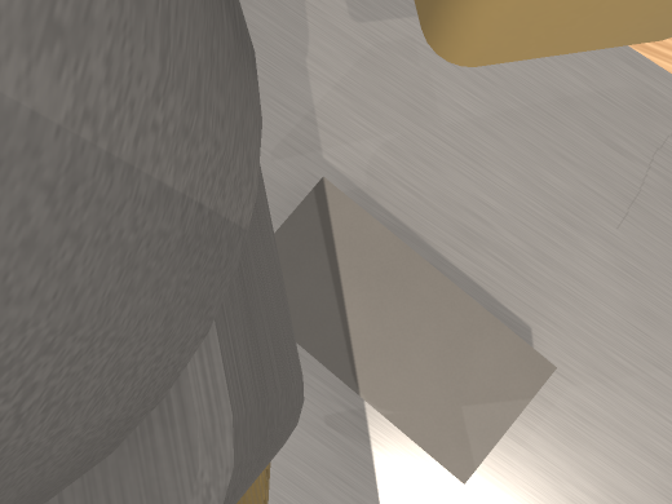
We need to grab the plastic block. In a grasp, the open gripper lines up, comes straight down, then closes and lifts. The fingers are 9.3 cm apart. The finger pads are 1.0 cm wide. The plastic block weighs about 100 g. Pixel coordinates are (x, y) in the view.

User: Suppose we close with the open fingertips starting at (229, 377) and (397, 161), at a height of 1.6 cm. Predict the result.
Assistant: It's held firmly, and lifts cleanly.
